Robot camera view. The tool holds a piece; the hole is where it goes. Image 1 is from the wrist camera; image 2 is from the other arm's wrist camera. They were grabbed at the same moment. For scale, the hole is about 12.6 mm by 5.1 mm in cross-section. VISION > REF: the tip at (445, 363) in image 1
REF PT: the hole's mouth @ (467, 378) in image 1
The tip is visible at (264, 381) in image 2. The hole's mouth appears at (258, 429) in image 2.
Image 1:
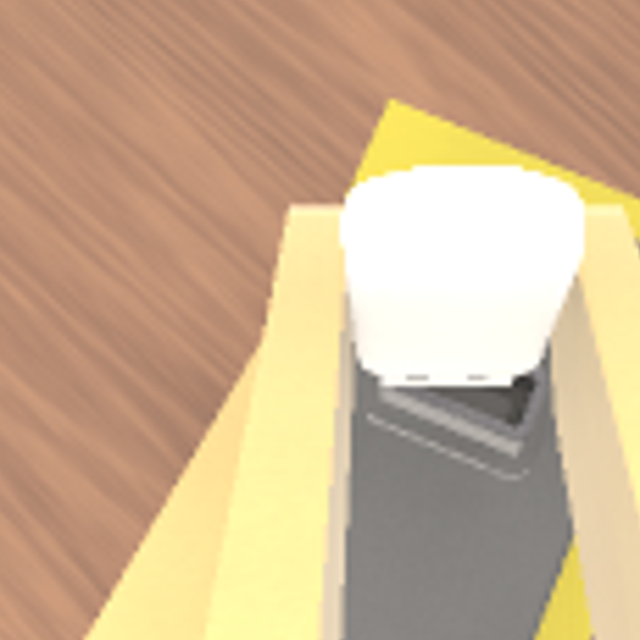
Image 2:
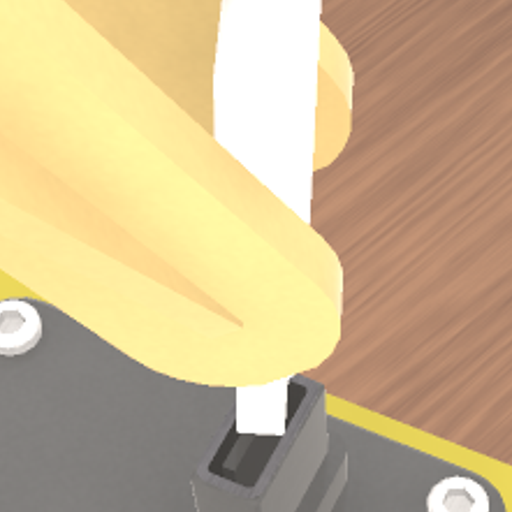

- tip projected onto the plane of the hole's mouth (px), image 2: (267, 409)
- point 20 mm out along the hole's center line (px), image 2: (244, 313)
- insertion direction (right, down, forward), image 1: [-0.01, 0.28, 0.96]
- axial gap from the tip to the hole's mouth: 5 mm
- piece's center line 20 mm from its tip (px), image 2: (266, 256)
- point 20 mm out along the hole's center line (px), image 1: (477, 350)
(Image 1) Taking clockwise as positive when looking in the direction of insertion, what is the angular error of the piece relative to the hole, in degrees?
-23°
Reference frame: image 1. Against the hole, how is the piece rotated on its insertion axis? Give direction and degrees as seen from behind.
Anticlockwise 23°
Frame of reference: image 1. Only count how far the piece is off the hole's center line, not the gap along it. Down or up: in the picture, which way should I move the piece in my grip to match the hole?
down
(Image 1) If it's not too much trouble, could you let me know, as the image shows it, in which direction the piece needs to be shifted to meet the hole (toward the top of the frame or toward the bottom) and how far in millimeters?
Toward the bottom of the frame, 1 mm
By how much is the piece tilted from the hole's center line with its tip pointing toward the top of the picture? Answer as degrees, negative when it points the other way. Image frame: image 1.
-4
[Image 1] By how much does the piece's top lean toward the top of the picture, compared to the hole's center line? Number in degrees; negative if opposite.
4
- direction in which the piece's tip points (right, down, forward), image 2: [-0.08, 0.52, 0.85]
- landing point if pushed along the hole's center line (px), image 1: (443, 369)
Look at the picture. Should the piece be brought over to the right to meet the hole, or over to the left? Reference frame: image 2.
left
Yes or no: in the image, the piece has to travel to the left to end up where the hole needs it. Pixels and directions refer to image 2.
Yes
